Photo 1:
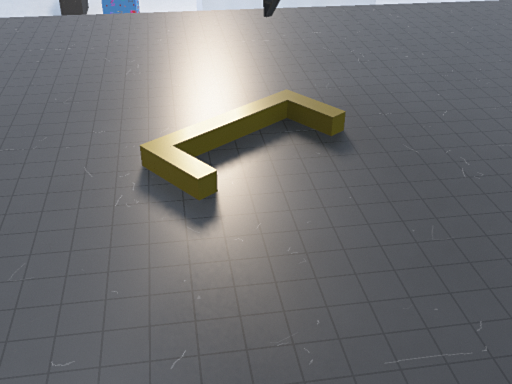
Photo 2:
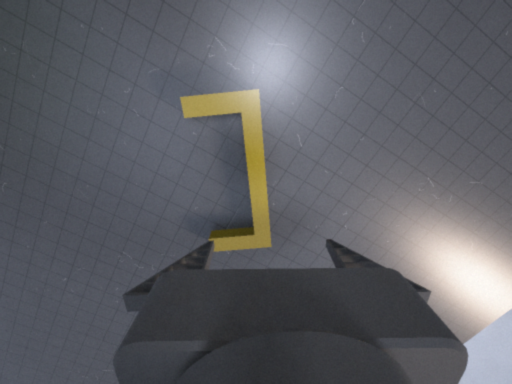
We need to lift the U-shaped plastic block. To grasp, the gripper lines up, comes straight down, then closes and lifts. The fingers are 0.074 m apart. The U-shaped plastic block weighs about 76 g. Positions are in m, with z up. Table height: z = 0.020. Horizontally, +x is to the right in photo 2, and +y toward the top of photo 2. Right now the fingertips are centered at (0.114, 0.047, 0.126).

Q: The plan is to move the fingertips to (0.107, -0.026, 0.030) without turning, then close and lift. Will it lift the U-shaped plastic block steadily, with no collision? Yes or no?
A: No

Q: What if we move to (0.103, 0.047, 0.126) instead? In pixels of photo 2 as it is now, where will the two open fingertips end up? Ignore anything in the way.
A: (198, 243) and (310, 242)

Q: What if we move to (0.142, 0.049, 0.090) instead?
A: (257, 215) and (347, 214)
